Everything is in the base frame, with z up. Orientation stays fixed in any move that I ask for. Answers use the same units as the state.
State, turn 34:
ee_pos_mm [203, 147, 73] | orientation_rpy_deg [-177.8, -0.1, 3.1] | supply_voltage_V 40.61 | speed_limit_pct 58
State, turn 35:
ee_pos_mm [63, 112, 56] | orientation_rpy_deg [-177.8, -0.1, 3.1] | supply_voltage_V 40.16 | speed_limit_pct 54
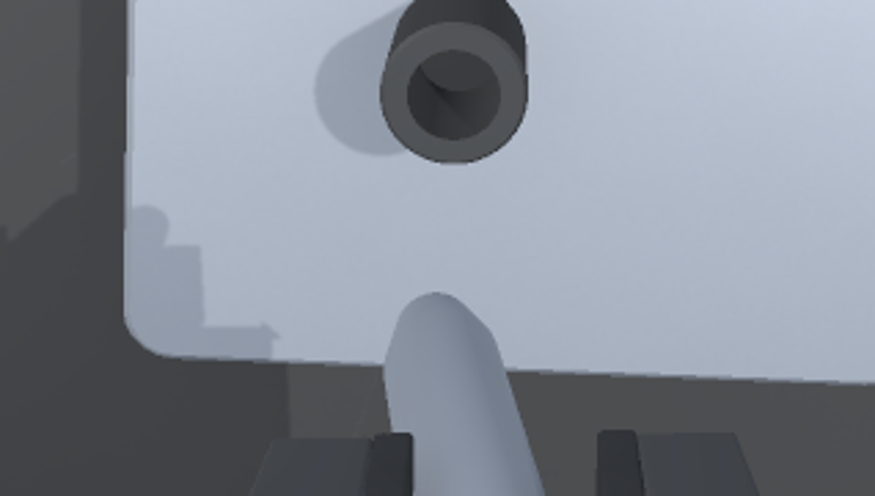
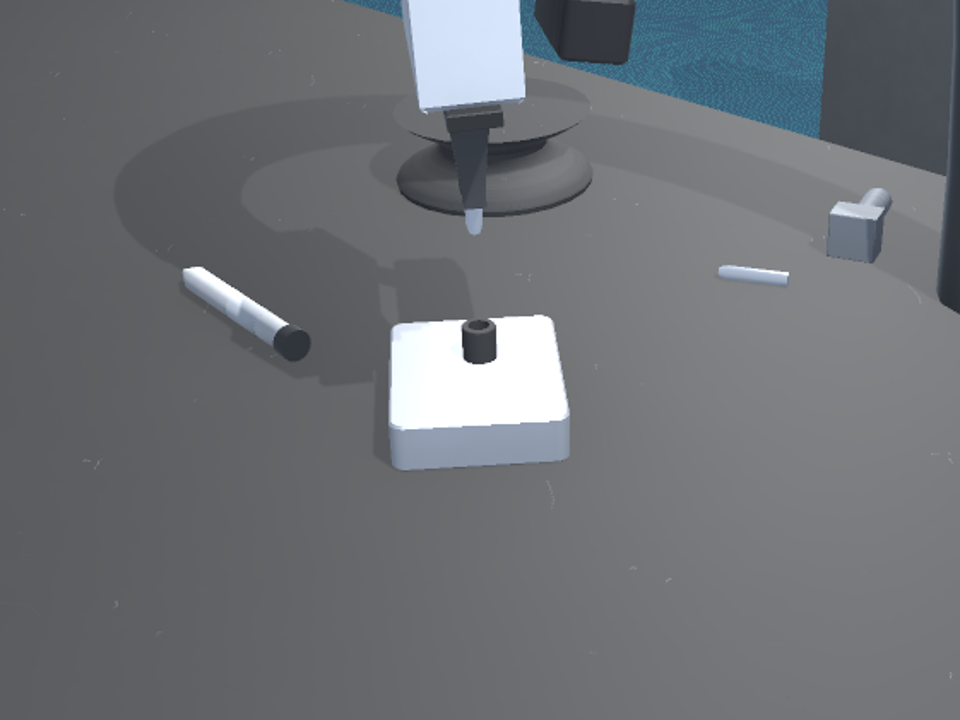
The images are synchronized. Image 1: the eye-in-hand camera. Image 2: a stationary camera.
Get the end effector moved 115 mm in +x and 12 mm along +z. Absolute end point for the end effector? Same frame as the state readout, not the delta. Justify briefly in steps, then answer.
Now at [63, 112, 56]
Move by [115, 0, 12]
x: 63 + 115 = 178
y: 112 + 0 = 112
z: 56 + 12 = 68
Final answer: [178, 112, 68]

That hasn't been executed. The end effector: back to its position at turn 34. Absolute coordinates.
[203, 147, 73]
